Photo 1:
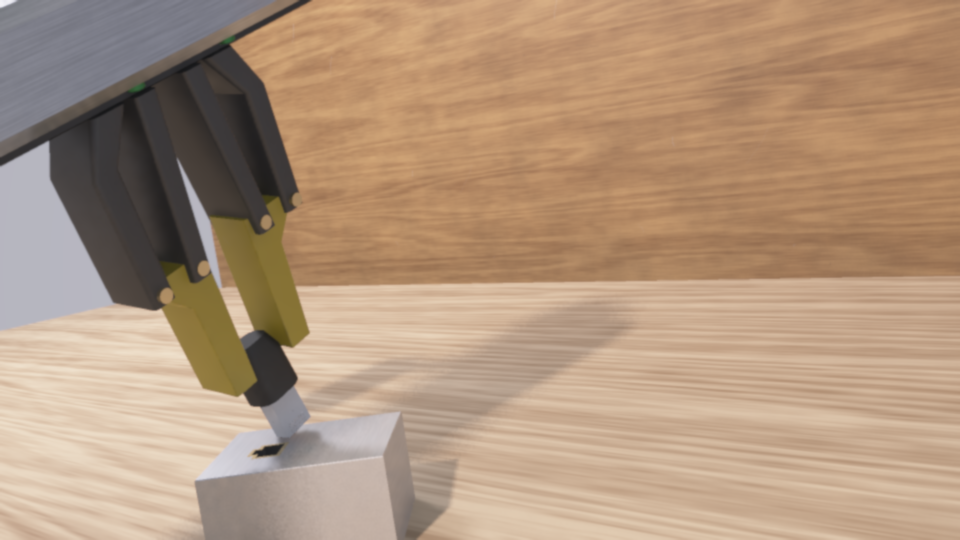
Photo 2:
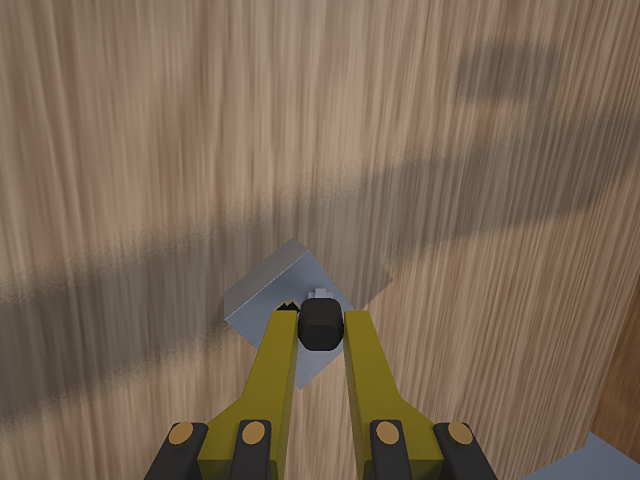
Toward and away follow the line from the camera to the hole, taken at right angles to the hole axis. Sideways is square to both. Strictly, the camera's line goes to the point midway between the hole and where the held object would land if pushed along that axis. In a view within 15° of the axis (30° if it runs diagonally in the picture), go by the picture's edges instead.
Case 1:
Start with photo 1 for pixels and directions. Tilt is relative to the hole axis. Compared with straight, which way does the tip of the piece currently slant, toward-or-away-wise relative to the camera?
Away from the camera

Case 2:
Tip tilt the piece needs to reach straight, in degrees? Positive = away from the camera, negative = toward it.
-12°

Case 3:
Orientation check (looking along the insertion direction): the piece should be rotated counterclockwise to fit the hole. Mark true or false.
True

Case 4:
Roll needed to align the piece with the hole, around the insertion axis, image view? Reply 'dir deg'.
ccw 36

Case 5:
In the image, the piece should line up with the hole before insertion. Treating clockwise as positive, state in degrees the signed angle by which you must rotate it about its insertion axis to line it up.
-36°

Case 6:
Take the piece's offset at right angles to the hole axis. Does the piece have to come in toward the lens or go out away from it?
in

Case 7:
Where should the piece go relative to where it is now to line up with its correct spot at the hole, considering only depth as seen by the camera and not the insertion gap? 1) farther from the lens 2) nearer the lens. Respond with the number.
2

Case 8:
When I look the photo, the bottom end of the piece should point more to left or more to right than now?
left

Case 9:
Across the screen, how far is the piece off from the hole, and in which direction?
9 mm to the right

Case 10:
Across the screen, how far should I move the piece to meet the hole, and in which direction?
9 mm to the left
